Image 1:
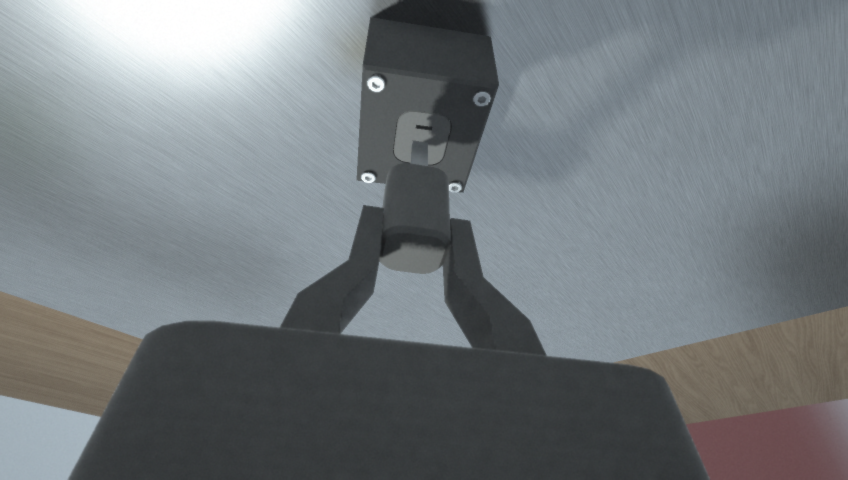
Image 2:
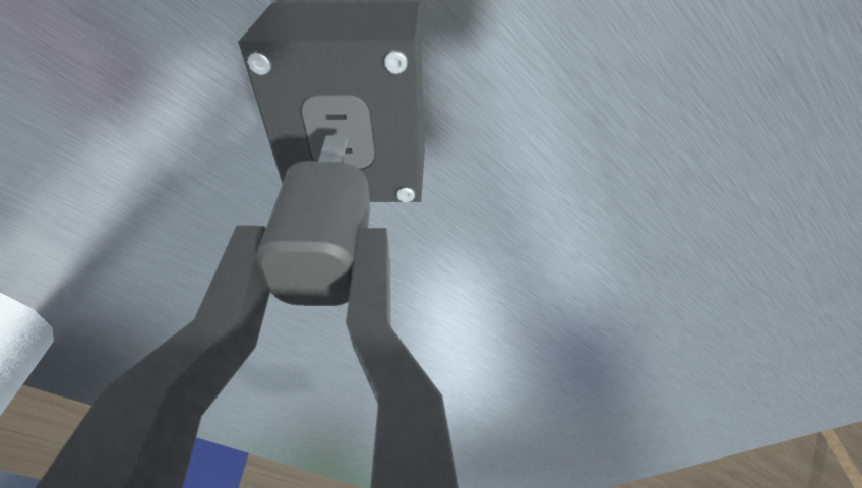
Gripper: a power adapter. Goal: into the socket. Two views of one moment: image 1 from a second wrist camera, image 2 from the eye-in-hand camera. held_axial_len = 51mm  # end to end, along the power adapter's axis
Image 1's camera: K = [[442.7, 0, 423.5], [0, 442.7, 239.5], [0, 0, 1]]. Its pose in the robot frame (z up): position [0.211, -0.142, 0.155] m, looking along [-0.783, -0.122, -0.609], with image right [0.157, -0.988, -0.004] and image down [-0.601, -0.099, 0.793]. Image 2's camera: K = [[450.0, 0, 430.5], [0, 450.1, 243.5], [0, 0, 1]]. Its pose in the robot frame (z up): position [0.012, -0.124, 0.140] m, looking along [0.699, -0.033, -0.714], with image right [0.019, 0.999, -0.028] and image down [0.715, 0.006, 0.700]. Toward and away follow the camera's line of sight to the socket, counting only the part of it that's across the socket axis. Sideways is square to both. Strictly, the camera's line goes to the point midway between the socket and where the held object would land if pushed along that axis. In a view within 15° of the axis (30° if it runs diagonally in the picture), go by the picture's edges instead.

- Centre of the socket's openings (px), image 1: [421, 139]
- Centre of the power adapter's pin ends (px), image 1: [417, 154]
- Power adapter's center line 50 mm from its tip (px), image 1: [413, 251]
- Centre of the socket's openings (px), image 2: [339, 134]
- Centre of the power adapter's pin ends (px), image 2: [339, 154]
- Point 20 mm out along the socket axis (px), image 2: [327, 169]
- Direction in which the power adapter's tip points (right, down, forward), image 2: [0.01, -0.73, 0.69]
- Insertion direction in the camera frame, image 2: [0.03, -0.70, 0.71]
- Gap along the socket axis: 11 mm
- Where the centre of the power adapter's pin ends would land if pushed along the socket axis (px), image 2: [345, 136]
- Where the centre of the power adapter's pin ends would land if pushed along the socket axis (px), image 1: [417, 137]

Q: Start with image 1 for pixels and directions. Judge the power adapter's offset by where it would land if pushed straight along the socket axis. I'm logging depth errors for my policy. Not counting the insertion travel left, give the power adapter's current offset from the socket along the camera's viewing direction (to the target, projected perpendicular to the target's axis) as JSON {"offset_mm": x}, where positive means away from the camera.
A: {"offset_mm": -1}

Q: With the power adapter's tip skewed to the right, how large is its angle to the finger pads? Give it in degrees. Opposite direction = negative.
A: 0

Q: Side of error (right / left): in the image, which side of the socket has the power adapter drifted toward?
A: Left

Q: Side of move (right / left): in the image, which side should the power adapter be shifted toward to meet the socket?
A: Right

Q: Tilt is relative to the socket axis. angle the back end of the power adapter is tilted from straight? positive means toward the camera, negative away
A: +2°

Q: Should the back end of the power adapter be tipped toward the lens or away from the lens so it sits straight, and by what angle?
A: Away from the lens, 2°

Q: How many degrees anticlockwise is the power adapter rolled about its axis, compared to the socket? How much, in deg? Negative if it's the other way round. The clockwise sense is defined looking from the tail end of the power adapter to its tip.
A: -2

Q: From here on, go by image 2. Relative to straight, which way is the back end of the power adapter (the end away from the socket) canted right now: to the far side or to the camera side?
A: Far side

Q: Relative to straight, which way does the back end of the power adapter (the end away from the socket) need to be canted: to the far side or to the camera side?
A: Camera side
